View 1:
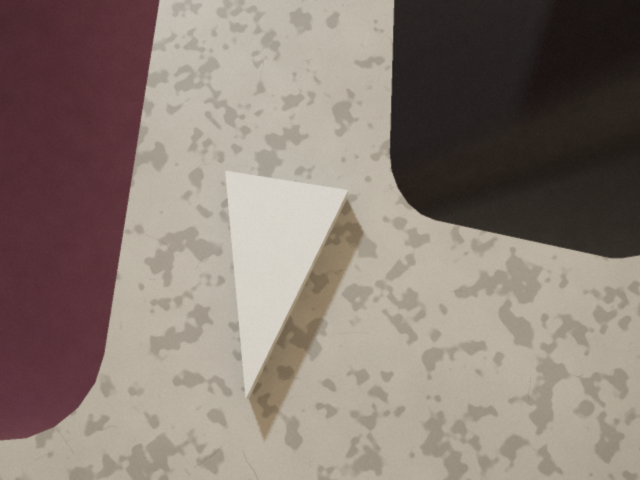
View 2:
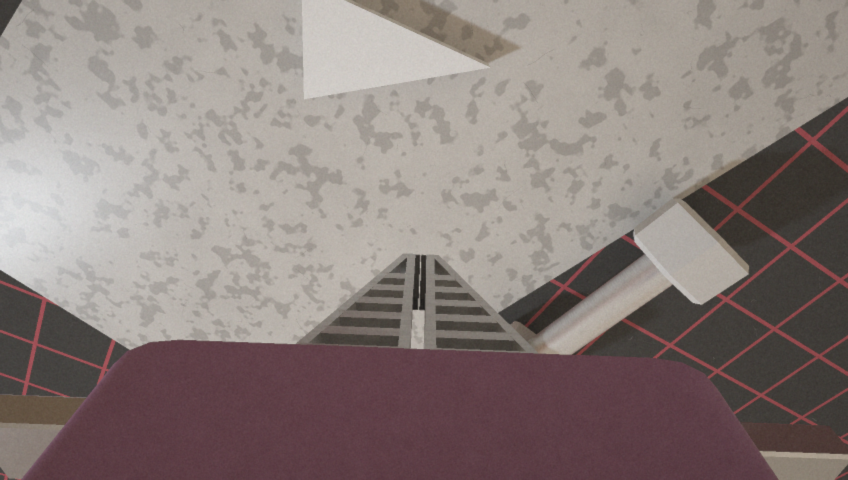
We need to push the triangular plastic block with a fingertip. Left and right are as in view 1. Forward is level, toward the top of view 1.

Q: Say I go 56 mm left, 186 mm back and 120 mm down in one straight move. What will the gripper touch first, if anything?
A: Nothing
